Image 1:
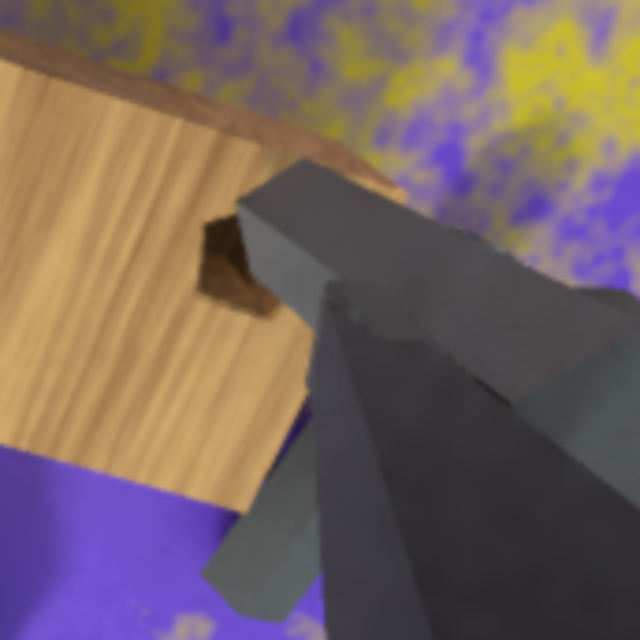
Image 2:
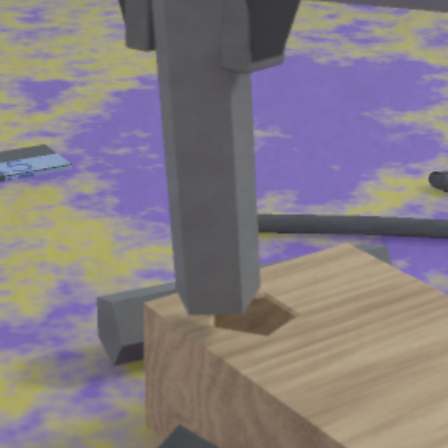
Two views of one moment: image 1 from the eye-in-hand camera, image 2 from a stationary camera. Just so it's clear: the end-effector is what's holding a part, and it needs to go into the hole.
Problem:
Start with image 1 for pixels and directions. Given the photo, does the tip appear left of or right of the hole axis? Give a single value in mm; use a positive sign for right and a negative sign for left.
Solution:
3

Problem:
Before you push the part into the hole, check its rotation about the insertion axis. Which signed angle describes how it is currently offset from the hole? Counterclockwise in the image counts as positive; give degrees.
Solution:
+16°

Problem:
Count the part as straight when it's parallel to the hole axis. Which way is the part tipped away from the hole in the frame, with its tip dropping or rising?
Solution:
dropping

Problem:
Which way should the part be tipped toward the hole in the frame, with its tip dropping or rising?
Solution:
rising

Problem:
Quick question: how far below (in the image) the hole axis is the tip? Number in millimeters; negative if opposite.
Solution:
-8

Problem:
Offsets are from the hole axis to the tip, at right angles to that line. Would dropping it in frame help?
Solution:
Yes

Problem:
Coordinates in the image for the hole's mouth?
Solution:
x=256, y=260

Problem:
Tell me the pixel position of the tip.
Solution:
x=295, y=222

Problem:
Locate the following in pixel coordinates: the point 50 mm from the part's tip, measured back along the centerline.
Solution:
x=452, y=327

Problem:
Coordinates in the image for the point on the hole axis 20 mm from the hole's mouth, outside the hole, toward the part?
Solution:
x=297, y=312

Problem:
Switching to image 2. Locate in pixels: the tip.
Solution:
x=217, y=295

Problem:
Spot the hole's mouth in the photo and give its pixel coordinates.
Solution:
x=250, y=313

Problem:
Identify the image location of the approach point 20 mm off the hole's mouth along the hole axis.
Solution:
x=252, y=227

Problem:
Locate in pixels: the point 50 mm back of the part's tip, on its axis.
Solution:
x=202, y=68

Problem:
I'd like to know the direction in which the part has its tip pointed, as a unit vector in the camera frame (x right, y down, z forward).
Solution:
[0.05, 0.88, 0.48]

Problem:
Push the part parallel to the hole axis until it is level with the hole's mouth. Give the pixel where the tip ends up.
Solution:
x=217, y=323

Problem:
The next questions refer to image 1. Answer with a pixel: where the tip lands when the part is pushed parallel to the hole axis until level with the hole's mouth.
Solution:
x=282, y=208
